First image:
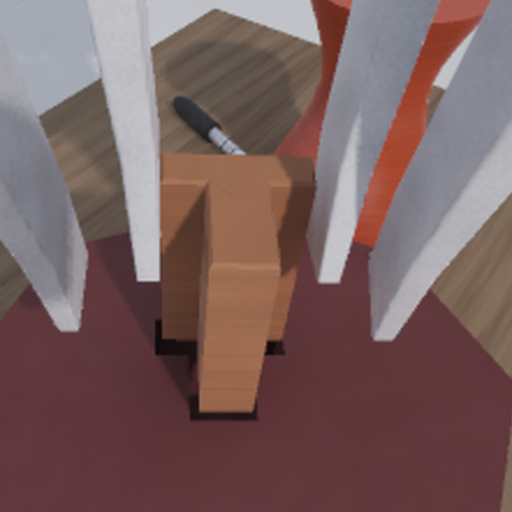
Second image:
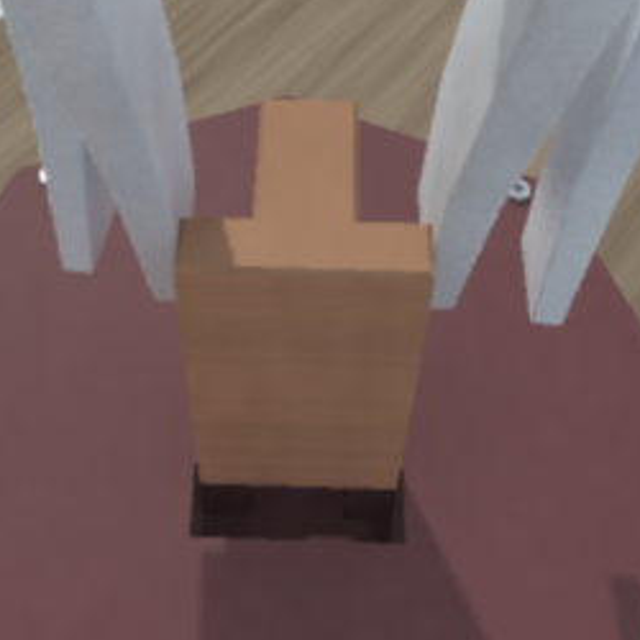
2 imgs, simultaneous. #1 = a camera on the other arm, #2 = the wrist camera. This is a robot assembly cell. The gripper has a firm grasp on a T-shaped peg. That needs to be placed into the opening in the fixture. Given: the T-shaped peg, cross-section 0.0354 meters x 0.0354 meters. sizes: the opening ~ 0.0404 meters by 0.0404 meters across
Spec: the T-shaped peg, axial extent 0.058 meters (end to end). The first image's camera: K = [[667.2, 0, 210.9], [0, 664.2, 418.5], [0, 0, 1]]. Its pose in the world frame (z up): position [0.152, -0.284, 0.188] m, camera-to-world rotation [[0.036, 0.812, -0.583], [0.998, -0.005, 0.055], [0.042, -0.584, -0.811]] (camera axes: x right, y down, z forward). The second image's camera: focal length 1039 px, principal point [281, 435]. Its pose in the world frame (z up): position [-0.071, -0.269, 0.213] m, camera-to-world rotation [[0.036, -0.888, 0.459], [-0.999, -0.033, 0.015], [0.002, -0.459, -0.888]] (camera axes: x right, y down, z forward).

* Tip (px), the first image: [223, 361]
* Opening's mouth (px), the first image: [220, 367]
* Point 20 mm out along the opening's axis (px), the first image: [224, 321]
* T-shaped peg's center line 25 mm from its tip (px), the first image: [229, 306]
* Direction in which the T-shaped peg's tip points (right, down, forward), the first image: [-0.05, 0.51, 0.86]
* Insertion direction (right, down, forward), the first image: [-0.04, 0.58, 0.81]
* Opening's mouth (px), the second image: [299, 443]
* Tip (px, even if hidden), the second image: [300, 407]
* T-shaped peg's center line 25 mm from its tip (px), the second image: [302, 325]
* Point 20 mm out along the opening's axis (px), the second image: [301, 393]
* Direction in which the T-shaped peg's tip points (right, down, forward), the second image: [0.00, 0.54, 0.84]
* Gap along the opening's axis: 7.4 mm
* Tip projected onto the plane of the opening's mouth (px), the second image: [299, 425]
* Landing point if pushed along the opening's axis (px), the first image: [221, 377]
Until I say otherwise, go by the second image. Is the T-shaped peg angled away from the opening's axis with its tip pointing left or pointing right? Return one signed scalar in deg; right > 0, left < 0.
0
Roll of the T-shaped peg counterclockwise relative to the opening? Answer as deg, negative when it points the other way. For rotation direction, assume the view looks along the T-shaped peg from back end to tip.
0
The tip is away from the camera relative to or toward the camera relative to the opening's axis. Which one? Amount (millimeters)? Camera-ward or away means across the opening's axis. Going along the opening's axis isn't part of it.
4.1 mm away
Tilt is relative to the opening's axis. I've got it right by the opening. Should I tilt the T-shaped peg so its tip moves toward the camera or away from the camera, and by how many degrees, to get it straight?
Tip away from the camera, 5°
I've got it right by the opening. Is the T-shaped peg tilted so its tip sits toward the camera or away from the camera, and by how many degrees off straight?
Tip toward the camera, 5°
